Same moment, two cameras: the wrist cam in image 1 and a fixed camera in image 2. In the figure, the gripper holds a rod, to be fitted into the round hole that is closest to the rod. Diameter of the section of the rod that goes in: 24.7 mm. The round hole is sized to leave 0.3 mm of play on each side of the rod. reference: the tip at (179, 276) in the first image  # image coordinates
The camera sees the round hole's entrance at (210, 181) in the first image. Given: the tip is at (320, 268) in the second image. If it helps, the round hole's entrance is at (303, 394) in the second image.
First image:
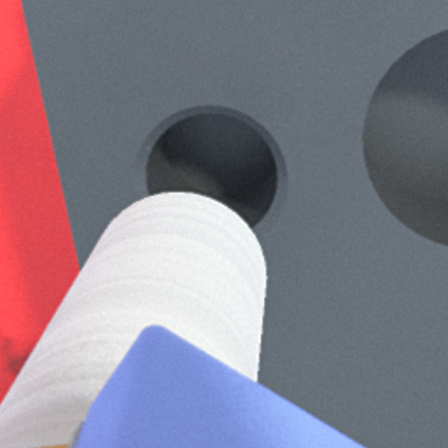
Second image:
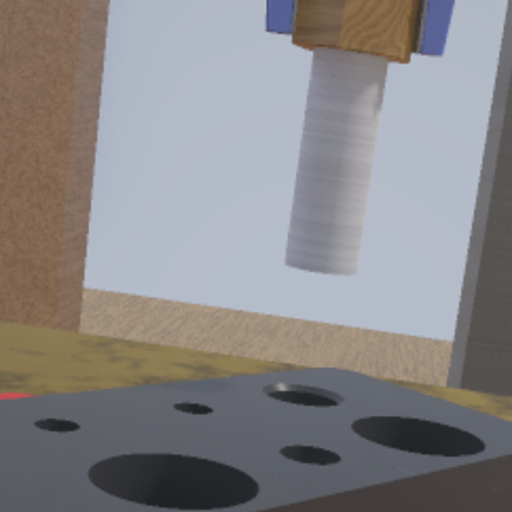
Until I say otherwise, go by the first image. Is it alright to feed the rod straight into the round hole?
Yes. It's lined up and straight, so slide it straight in.
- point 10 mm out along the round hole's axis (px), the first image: (204, 198)
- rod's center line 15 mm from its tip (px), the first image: (163, 323)
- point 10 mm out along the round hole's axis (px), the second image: (307, 366)
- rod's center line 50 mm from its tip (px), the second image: (342, 117)
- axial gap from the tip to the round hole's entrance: 44 mm
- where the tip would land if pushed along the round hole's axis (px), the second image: (303, 394)
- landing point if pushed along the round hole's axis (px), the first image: (210, 181)

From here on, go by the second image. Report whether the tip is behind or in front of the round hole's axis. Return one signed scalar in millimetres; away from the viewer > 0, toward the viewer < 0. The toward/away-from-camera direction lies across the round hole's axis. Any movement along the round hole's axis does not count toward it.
0
